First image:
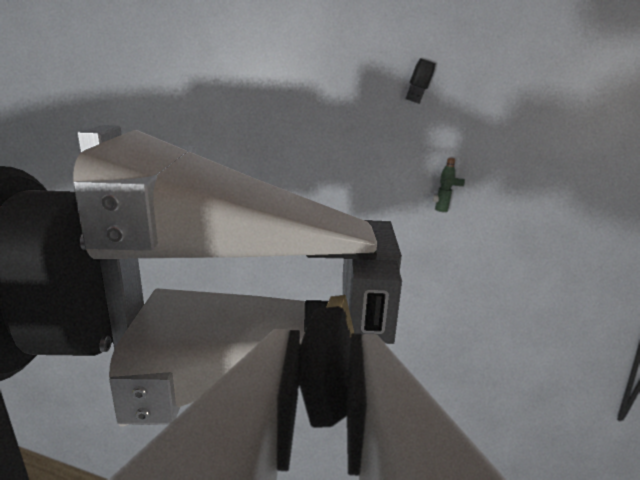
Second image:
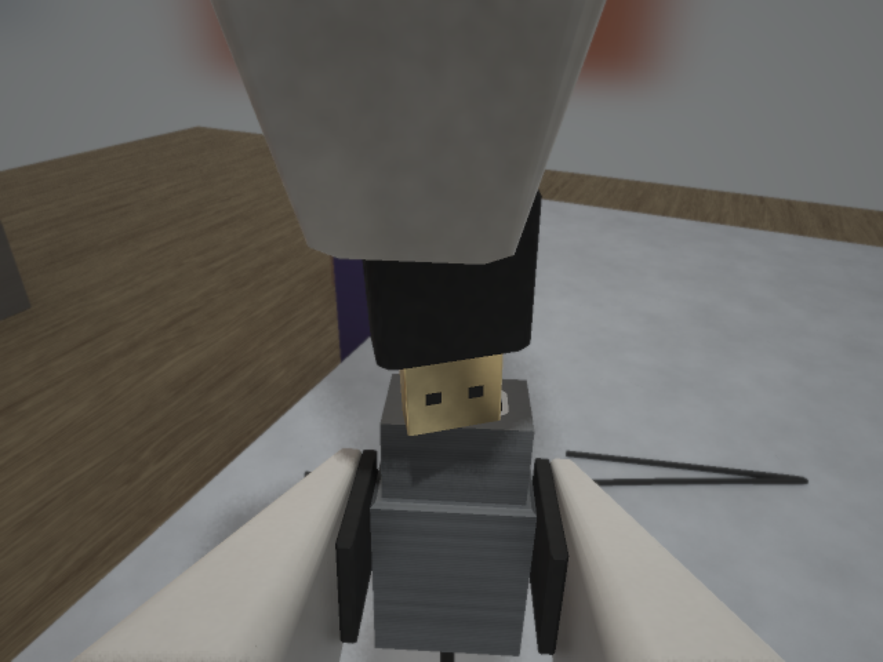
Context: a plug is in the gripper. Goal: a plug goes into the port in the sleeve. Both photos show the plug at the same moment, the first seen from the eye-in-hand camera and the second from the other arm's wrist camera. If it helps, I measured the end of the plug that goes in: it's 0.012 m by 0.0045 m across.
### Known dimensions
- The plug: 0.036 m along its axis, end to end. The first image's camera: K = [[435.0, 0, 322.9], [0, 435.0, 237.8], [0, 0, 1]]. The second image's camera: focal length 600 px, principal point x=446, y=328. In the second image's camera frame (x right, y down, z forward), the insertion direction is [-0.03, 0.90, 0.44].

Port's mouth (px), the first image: x=374, y=312
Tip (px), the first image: x=342, y=314
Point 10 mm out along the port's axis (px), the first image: x=377, y=332
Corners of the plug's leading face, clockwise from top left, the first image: x=329, y=295, x=345, y=294, x=354, y=332, x=338, y=333
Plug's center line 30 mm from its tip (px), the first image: x=322, y=383
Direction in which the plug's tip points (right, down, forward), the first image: [0.18, -0.33, 0.93]
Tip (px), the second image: x=451, y=417
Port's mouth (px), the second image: x=458, y=400
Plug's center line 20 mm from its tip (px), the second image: x=448, y=283
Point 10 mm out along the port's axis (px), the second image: x=460, y=339
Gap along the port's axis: 3.3 mm
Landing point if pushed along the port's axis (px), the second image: x=450, y=438
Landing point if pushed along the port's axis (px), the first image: x=342, y=308

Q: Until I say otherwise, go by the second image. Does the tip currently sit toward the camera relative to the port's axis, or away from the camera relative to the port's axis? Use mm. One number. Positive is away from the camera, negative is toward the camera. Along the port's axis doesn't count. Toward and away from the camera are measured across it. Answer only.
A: -9.3

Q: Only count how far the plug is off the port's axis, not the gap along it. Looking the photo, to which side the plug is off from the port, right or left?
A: Left

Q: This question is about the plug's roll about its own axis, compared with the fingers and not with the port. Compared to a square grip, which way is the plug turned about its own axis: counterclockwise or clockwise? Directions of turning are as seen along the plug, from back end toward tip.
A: Counterclockwise

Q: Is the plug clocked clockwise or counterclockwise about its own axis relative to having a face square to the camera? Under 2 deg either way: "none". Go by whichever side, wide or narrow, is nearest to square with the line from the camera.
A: Counterclockwise

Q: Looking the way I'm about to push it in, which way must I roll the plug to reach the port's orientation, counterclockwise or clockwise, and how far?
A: Clockwise, 15°.

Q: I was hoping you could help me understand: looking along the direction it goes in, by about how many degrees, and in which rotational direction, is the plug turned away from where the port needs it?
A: 15° counterclockwise

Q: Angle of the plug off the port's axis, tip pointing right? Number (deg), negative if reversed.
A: 2

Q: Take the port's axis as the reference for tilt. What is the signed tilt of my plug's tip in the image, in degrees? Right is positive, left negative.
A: 2°

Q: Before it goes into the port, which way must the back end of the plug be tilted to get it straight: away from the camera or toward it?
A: The back end must be tilted 9° away from the camera.

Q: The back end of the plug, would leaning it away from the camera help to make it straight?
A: Yes
